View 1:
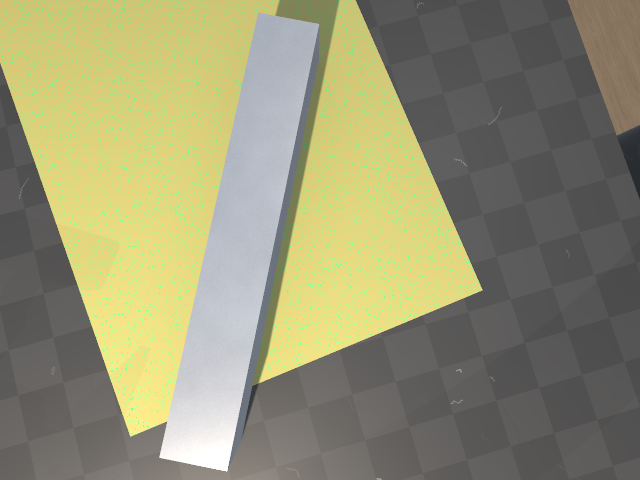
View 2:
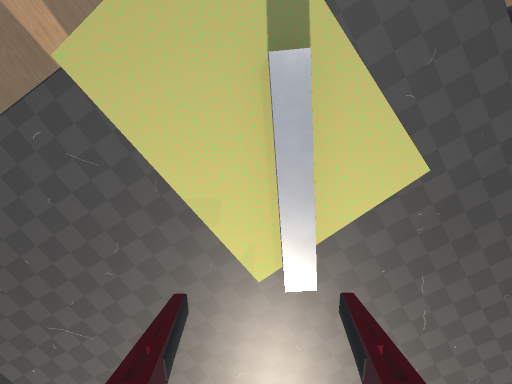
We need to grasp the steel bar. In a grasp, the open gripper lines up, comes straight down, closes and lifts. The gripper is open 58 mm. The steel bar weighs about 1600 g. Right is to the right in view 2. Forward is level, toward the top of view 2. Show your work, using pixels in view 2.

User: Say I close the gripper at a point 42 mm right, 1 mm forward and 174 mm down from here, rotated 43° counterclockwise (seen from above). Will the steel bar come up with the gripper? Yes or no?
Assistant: Open fingertips: [284, 193] and [334, 151]
Their height above the table: 12 mm
Way in: a finger hits the steel bar at [289, 204].
Answer: No
